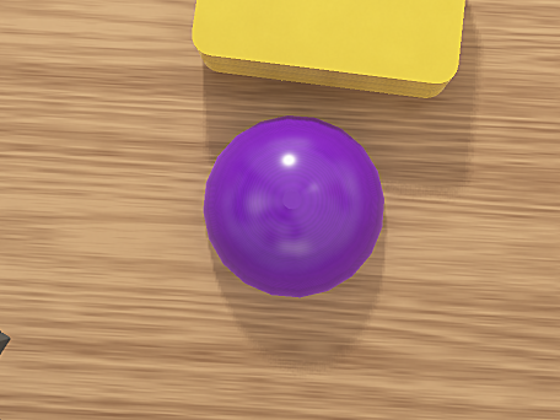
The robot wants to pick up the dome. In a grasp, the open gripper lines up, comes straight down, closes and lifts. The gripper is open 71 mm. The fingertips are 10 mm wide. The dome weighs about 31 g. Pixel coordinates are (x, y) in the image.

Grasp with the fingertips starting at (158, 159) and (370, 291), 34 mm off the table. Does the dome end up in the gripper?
No.
